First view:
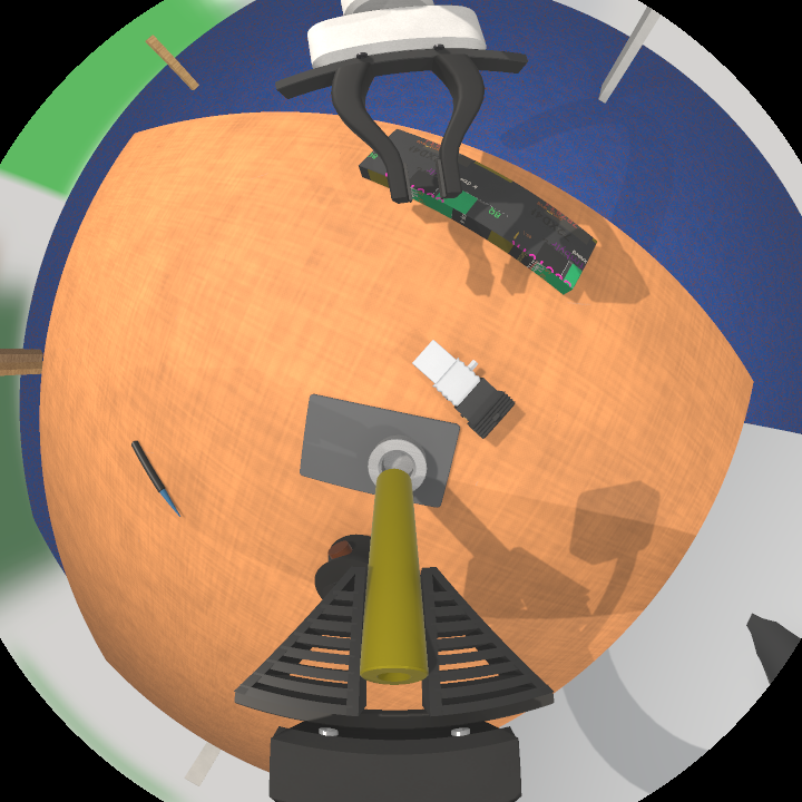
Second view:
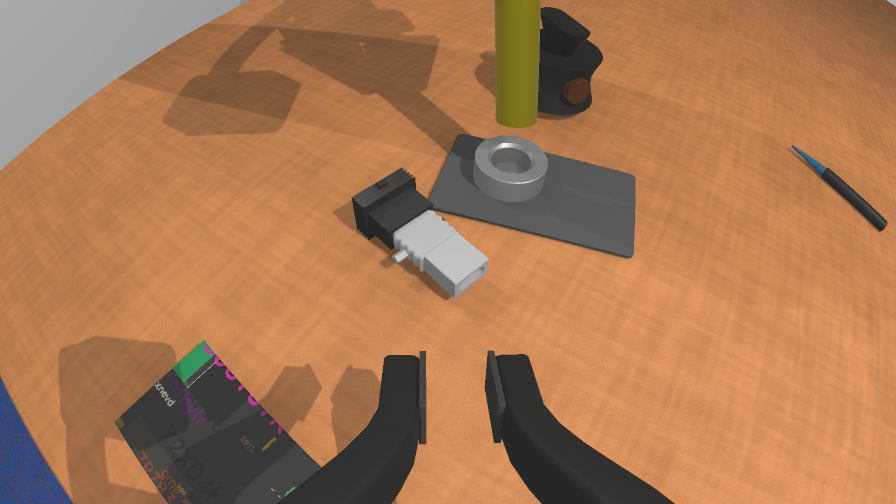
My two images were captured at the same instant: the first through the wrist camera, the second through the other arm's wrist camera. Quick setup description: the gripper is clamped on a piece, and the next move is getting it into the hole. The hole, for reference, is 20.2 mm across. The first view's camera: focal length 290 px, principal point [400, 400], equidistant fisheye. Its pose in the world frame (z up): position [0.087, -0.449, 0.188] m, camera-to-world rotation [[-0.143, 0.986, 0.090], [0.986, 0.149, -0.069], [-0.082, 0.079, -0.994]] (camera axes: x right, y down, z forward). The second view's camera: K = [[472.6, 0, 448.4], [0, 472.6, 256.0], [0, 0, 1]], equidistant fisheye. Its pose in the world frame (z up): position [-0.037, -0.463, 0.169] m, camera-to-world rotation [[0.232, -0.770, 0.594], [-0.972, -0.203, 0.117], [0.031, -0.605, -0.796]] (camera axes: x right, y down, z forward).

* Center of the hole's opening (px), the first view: [397, 468]
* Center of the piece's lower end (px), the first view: [394, 483]
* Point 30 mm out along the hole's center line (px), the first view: [391, 485]
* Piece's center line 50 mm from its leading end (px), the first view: [393, 551]
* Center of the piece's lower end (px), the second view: [516, 119]
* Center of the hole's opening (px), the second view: [511, 157]
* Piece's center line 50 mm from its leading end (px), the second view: [517, 15]
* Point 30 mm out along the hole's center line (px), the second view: [519, 108]
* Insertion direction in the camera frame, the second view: [-0.03, 0.60, 0.80]
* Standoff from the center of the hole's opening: 22 mm
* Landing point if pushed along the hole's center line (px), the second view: [510, 155]
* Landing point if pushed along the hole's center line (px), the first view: [397, 471]
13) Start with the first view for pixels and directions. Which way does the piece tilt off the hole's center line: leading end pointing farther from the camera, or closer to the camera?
Closer
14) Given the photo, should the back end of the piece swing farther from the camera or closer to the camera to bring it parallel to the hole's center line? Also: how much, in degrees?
Closer, 12°
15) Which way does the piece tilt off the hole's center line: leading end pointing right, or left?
Left
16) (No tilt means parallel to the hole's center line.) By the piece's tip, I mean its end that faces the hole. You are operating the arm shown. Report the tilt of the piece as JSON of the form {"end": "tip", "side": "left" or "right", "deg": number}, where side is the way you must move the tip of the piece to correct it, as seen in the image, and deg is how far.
{"end": "tip", "side": "right", "deg": 9}
